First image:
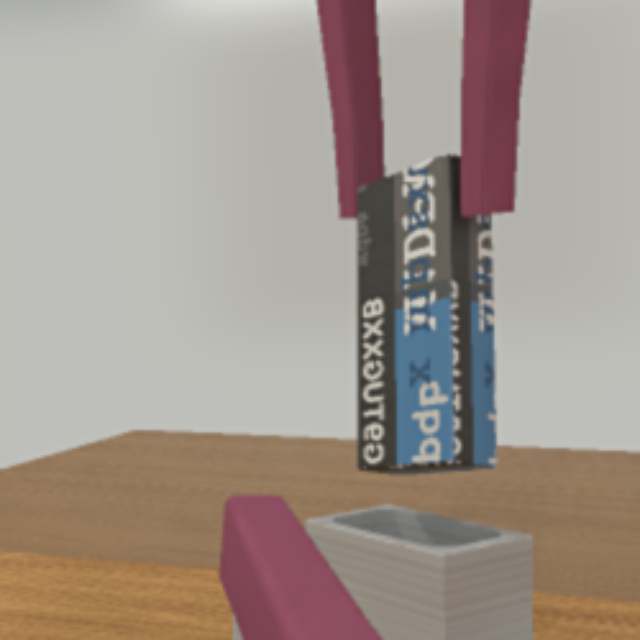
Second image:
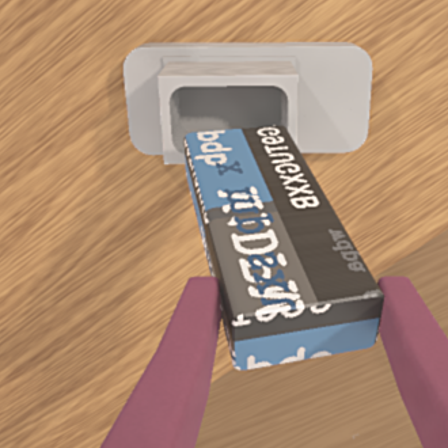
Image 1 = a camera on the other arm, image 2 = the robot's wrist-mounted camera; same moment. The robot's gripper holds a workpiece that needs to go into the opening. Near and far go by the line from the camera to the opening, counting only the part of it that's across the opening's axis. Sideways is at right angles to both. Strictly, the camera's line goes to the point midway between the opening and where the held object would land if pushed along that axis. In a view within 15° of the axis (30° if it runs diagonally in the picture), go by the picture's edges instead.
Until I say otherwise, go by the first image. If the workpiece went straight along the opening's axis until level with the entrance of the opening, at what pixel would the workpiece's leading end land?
[425, 521]

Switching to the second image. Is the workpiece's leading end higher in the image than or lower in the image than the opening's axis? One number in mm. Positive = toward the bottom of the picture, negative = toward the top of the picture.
7

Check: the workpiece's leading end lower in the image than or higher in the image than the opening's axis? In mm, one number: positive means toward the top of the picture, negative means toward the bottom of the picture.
-7

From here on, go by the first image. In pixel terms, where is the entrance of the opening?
[413, 526]

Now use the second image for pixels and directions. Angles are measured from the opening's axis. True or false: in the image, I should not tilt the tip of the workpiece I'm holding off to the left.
True

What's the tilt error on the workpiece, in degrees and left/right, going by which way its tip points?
11° left

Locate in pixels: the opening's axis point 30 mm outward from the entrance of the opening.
[228, 144]

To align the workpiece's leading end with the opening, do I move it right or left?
left

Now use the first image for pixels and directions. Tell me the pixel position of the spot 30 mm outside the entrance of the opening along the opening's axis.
[411, 418]

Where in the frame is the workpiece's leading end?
[424, 469]

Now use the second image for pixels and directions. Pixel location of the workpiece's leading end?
[236, 152]

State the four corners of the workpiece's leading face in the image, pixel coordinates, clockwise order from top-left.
[184, 133], [285, 125], [283, 168], [187, 178]

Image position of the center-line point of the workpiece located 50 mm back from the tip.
[271, 239]

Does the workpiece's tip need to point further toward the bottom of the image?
Yes

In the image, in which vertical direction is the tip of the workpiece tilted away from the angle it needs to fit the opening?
Up

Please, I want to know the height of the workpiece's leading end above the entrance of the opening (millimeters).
15 mm

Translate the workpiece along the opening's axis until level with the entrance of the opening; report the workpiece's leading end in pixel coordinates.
[236, 140]

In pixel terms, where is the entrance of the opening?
[229, 120]

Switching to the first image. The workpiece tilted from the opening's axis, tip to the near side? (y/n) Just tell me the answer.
yes
